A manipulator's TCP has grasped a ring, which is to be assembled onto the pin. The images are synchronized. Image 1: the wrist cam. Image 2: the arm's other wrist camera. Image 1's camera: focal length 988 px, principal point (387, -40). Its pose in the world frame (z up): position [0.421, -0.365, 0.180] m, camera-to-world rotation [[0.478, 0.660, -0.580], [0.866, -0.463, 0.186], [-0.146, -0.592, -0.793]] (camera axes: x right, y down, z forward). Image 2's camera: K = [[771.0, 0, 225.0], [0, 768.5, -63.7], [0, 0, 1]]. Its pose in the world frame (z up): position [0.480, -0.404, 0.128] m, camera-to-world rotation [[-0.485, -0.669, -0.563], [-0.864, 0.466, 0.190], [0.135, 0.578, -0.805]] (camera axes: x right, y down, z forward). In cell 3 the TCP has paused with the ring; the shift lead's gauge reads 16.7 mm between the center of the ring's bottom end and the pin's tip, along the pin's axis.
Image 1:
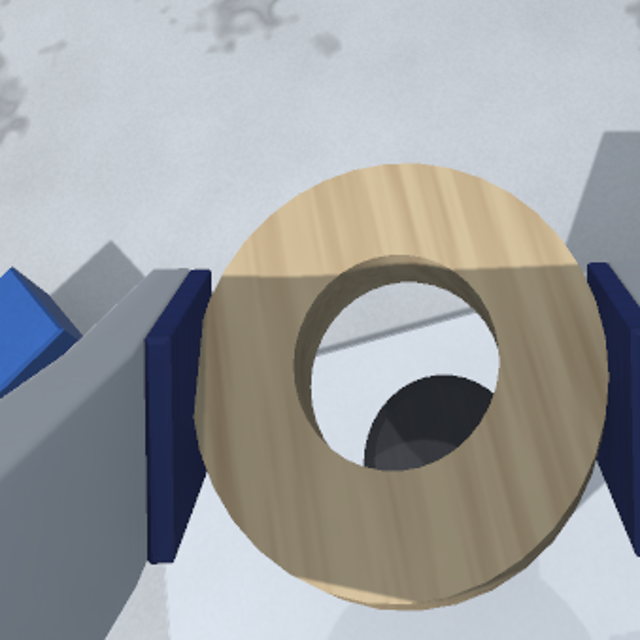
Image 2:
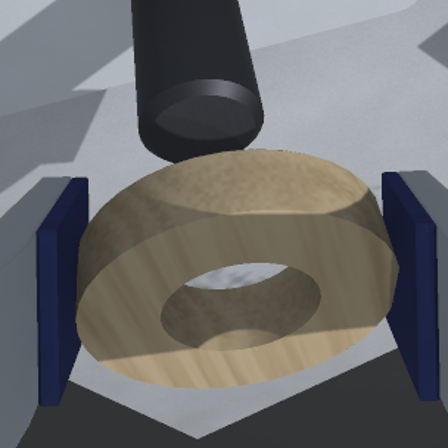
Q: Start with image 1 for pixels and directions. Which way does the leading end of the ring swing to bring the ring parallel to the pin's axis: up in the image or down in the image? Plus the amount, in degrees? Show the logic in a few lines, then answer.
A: Leading end at (406, 378)
10 mm back along its center line: (393, 353)
If it were straight, that would be at (393, 353)
The difference has a component of 0.0 px up in the image
At about 10.3 px/mm, that's 0.0 / 10.3 = 0.0 mm
Its tail end leans asin(0.0 / 10) = 0° that way
Answer: 0°
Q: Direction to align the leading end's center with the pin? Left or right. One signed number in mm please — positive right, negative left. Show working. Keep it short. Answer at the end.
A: Leading end at (406, 378), pin at (442, 457)
Gap along the axis ≈ 16.7 mm
Pushed straight on, it lands at (423, 413)
Its miss has a component of 17.5 px left
Scale that way ≈ 8.25 px/mm
Offset = 17.5 / 8.25 = 2.1 mm
Answer: 2.1
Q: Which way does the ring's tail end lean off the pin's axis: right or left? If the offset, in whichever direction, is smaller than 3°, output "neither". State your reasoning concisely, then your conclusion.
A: Leading end at (406, 378)
10 mm back along its center line: (393, 353)
If it were straight, that would be at (393, 353)
The difference has a component of 0.6 px right
At about 9.82 px/mm, that's 0.6 / 9.82 = 0.1 mm
Its tail end leans asin(0.1 / 10) = 1° that way, so its leading end points left
Answer: neither
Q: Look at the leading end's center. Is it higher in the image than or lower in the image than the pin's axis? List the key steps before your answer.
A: Leading end at (406, 378), pin at (442, 457)
Gap along the axis ≈ 16.7 mm
Pushed straight on, it lands at (423, 413)
Its miss has a component of 44.4 px up in the image
Scale that way ≈ 9.03 px/mm
Offset = 44.4 / 9.03 = 4.9 mm
Answer: higher
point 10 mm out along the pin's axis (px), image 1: (433, 440)
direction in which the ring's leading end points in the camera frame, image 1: [0.14, 0.59, 0.79]
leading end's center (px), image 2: (232, 247)
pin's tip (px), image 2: (202, 132)
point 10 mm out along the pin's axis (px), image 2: (210, 187)
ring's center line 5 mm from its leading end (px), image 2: (237, 280)
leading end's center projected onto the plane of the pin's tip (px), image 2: (217, 151)
